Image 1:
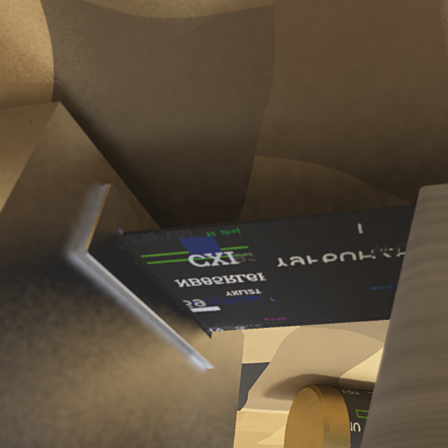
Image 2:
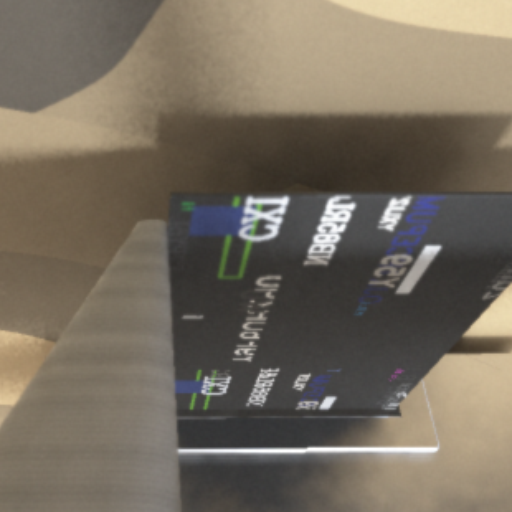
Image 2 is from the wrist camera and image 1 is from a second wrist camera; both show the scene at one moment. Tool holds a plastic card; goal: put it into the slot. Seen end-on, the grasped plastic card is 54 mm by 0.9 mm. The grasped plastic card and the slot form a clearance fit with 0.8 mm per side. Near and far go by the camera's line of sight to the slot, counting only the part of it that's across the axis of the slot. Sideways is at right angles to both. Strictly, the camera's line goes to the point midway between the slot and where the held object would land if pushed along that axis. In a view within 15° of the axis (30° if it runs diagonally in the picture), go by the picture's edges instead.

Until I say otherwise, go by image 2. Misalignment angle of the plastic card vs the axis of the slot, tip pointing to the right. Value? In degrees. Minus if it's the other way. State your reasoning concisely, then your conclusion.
Tip at (273,407)
50 mm back along its center line: (321,312)
If it were straight, that would be at (320,312)
The difference has a component of 0.4 px to the right
At about 6.3 px/mm, that's 0.4 / 6.3 = 0.1 mm
Its back end leans asin(0.1 / 50) = 0° that way
=> 0
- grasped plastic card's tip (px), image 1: (174,291)
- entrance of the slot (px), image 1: (173,293)
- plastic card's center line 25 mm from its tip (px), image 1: (269,283)
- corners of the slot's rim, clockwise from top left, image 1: (119,230), (211,329), (210,337), (116,240)
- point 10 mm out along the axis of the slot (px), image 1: (211,290)
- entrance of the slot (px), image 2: (274,410)
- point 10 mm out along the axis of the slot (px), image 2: (281,395)
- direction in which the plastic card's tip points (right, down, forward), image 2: [-0.01, 0.61, 0.79]
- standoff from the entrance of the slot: 0.2 mm
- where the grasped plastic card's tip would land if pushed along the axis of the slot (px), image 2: (273,407)
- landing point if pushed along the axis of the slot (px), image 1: (174,291)

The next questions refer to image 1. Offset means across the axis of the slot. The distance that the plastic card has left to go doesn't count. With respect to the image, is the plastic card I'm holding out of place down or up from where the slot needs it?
up

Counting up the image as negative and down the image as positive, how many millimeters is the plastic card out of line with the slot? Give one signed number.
-0.6 mm
